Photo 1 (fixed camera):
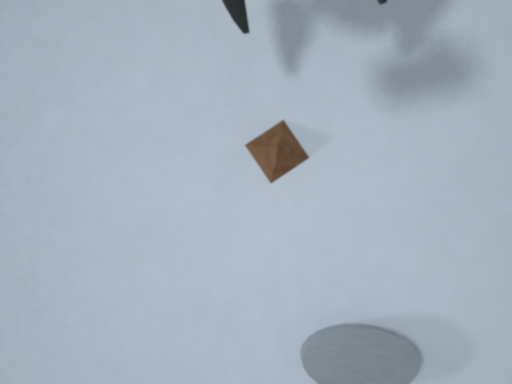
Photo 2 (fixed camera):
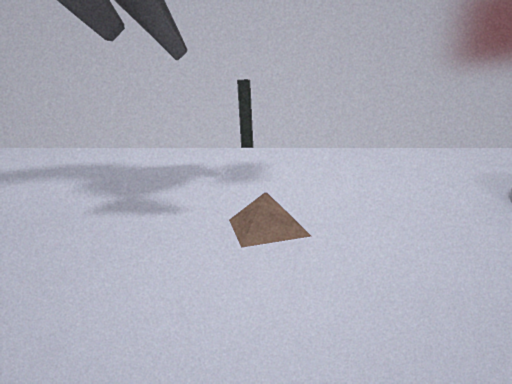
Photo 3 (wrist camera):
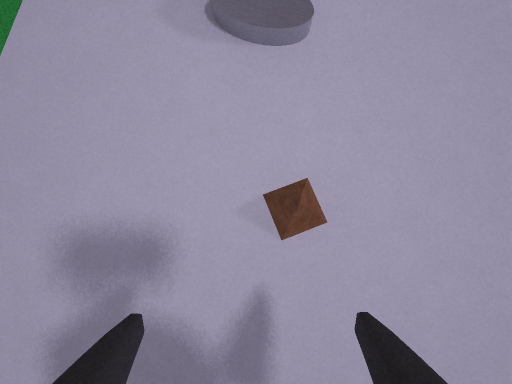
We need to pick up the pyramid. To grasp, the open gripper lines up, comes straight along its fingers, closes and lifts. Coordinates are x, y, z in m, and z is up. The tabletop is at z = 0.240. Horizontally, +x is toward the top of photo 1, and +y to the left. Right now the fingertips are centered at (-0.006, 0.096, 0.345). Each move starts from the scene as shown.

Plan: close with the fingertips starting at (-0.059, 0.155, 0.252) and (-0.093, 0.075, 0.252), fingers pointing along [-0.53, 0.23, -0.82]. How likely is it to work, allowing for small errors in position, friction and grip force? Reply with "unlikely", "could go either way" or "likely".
unlikely

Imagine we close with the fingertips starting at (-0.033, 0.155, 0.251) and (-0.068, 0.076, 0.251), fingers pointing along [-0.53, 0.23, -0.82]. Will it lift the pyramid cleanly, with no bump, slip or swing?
No
